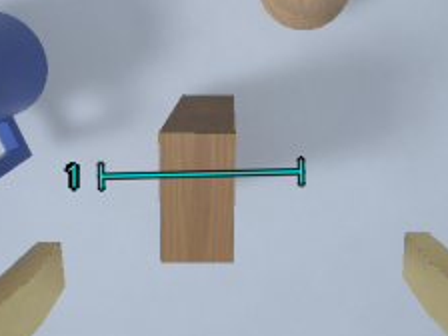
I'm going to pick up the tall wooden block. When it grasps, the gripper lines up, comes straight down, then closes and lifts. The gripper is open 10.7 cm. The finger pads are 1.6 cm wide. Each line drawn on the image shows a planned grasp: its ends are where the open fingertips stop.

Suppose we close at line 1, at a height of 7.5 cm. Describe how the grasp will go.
It's held firmly, and lifts cleanly.
